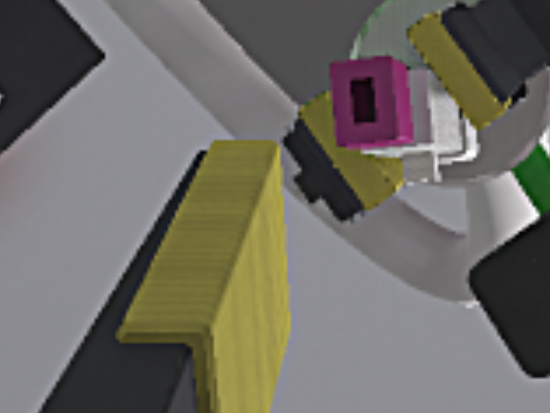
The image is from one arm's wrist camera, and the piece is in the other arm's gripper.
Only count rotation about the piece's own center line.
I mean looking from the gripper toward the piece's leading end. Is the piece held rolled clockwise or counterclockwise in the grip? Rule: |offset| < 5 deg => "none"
Counterclockwise

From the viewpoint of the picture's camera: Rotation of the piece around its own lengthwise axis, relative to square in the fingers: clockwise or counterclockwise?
Clockwise

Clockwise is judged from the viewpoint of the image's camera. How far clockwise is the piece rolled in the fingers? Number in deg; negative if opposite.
+29
